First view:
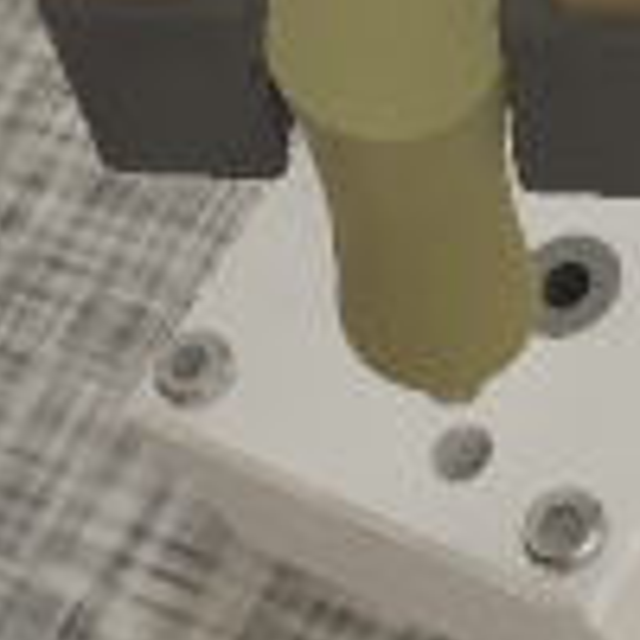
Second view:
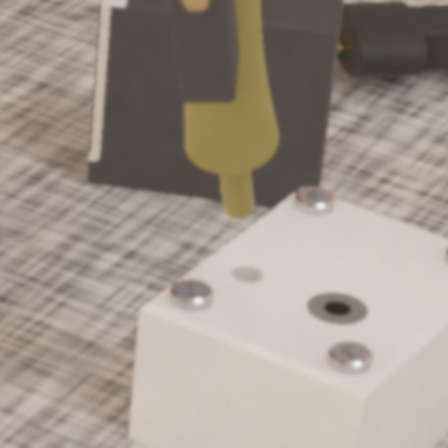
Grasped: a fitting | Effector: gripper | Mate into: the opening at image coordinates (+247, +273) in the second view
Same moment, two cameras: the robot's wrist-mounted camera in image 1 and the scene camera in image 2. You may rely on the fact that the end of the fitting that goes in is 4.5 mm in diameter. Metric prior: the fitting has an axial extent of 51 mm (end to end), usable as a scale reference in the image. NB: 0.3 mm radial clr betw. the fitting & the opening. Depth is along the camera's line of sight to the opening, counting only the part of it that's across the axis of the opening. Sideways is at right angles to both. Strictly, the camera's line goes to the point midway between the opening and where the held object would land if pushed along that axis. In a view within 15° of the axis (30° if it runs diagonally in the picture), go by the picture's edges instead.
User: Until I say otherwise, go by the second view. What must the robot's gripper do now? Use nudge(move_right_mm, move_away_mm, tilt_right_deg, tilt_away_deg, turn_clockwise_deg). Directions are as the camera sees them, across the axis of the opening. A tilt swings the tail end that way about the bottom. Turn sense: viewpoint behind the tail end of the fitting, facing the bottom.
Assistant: nudge(2.3, 5.6, 8, 19, 0)
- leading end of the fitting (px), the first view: (453, 378)
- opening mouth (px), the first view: (460, 452)
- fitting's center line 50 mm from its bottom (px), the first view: (389, 37)
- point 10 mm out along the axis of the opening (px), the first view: (408, 387)
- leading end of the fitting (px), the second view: (238, 208)
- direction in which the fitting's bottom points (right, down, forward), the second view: [0.12, 0.64, 0.76]
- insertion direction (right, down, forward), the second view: [-0.06, 0.85, 0.53]
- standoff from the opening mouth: 14 mm
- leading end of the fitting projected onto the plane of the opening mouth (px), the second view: (230, 291)
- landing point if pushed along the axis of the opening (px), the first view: (526, 473)
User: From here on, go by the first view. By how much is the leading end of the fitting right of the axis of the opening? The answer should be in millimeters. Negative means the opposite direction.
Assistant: 3
